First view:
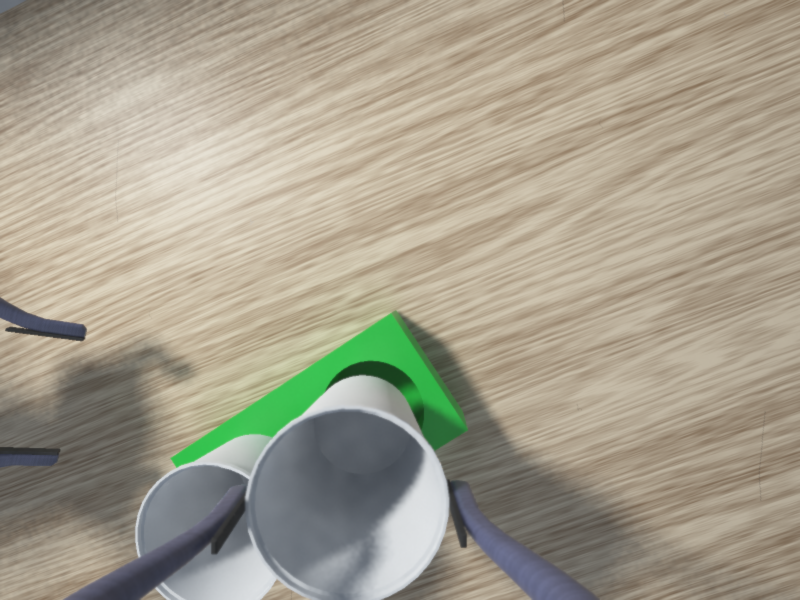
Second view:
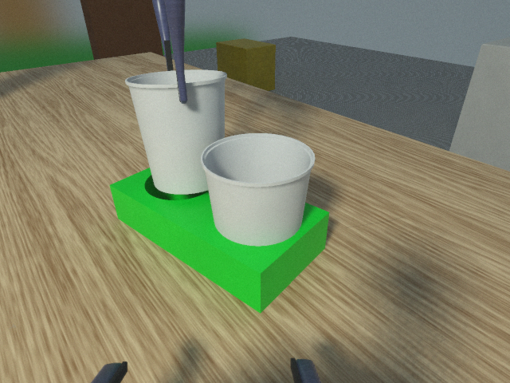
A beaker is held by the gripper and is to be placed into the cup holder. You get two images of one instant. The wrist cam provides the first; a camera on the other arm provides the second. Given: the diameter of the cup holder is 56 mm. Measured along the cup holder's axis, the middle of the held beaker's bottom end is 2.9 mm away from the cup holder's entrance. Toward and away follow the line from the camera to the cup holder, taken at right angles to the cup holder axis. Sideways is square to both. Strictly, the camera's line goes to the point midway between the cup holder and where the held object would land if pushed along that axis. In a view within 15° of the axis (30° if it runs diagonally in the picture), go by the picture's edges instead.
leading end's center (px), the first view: [363, 425]
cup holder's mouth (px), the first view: [372, 412]
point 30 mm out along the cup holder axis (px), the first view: [362, 432]
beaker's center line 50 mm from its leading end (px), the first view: [354, 469]
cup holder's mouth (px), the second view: [181, 180]
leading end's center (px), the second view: [189, 179]
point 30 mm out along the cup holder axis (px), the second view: [176, 145]
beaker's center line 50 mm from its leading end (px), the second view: [181, 114]
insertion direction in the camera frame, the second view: [0.01, 0.85, 0.52]
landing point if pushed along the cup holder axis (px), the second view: [190, 182]
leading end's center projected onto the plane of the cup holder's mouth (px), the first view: [363, 423]
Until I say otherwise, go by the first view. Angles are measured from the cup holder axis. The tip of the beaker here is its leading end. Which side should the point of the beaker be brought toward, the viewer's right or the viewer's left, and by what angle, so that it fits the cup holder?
The viewer's right, 6°
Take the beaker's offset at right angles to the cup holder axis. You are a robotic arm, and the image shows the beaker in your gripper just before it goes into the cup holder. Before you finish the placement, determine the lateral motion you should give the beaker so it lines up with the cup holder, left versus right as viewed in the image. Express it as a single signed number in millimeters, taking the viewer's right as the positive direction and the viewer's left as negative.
+1 mm
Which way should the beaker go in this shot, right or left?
It should go right.
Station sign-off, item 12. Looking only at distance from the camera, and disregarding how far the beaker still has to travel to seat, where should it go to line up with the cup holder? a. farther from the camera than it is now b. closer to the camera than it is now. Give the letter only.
b
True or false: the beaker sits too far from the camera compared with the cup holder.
True
